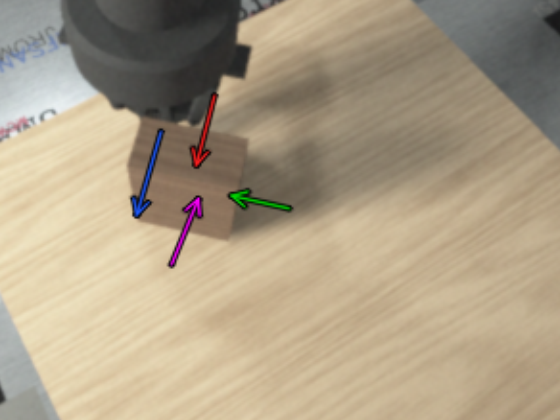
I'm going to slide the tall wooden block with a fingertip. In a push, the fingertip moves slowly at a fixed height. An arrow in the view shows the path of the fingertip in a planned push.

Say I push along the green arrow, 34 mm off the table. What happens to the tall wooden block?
It slides along with almost no turn.
